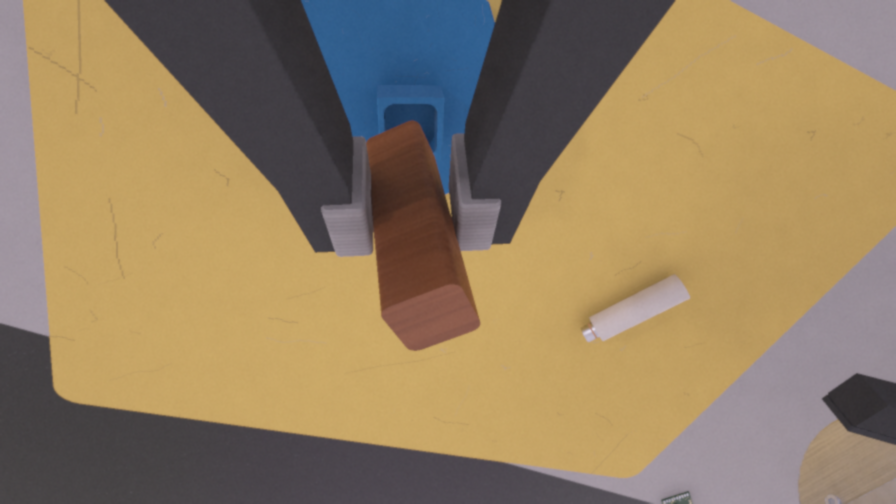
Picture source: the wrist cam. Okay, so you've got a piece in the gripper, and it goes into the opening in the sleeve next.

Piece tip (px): (401,152)
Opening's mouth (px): (411,130)
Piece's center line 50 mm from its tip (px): (431,311)
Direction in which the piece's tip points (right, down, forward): [-0.17, -0.69, 0.70]
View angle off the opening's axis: 19.7°
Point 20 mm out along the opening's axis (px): (414,157)
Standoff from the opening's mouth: 27.8 mm
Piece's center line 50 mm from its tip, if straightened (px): (409,275)
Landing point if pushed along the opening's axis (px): (399,116)

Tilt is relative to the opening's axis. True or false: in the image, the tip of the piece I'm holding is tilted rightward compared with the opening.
False

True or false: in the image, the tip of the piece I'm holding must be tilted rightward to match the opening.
True

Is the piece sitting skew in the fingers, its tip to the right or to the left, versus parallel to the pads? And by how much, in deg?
Left, 4.8°

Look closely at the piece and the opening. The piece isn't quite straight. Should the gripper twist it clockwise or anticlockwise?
clockwise

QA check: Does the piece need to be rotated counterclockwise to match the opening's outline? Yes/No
No

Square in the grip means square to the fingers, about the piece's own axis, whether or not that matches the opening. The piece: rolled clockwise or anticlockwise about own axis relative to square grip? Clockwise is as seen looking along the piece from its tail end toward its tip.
Anticlockwise

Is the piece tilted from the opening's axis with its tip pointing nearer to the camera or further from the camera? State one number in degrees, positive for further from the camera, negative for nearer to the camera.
-10.0

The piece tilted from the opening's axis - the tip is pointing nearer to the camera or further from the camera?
Nearer

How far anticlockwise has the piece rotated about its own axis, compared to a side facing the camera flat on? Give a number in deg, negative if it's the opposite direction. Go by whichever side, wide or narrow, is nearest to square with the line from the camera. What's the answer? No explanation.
+15.0

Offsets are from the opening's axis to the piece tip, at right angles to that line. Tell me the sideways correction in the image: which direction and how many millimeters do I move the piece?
Right, 3.1 mm

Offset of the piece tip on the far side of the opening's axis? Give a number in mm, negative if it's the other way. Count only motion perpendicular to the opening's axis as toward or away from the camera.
-4.7

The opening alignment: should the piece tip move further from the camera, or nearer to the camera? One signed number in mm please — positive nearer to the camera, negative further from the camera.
-4.7
